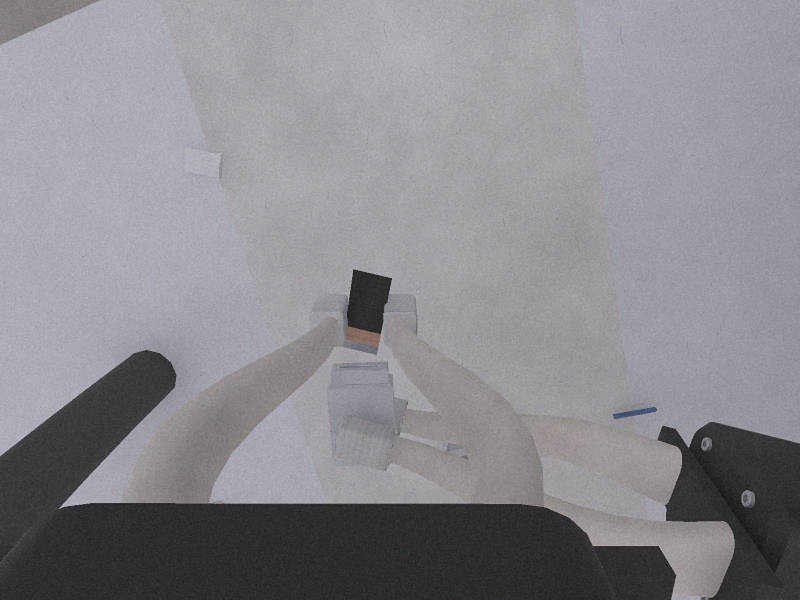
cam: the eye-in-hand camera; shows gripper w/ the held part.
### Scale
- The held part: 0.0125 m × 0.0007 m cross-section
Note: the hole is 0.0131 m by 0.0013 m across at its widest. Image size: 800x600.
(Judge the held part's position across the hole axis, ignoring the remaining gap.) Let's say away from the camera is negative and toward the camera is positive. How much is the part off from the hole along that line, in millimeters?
-3.6 mm
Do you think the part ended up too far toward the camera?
No
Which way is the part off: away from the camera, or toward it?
away
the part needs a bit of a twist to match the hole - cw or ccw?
ccw
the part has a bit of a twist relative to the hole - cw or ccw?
cw
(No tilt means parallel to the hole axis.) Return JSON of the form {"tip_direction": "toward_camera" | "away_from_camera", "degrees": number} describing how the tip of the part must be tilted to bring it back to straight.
{"tip_direction": "toward_camera", "degrees": 25}
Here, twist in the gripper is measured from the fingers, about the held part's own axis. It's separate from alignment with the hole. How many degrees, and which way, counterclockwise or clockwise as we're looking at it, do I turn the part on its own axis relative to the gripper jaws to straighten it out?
10 degrees counterclockwise
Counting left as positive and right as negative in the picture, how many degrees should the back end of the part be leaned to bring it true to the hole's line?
9°
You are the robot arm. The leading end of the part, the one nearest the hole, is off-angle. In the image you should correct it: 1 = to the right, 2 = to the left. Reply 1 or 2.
1
